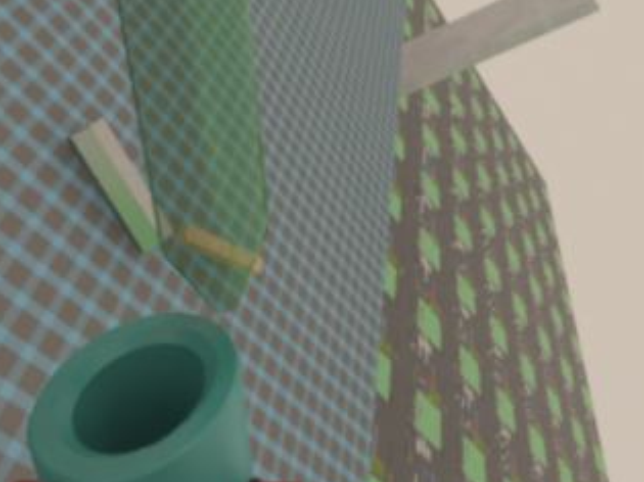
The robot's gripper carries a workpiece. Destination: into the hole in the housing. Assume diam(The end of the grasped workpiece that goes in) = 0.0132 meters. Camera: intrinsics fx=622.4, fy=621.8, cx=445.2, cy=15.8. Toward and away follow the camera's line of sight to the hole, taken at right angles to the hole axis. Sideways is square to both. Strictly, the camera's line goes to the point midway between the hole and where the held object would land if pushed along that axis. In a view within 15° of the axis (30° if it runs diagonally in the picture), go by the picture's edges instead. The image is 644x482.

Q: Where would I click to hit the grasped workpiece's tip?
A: (225, 303)

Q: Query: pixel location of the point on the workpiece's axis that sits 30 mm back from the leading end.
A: (198, 103)

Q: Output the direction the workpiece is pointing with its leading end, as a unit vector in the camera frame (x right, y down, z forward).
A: [-0.02, 0.94, 0.35]

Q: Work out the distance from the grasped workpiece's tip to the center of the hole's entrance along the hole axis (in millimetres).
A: 2.4 mm

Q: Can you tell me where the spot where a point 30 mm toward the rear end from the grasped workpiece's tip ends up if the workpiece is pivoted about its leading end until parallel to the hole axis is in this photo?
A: (201, 101)

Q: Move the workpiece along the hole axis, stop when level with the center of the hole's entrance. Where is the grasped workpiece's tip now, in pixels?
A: (227, 317)

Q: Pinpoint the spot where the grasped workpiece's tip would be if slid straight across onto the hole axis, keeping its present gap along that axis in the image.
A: (136, 369)

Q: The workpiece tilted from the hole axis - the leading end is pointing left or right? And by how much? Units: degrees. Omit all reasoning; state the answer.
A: right, 1°

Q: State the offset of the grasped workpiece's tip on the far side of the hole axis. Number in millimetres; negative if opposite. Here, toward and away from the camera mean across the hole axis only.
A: 5.8

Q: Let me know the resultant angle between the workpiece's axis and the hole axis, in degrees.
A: 1°
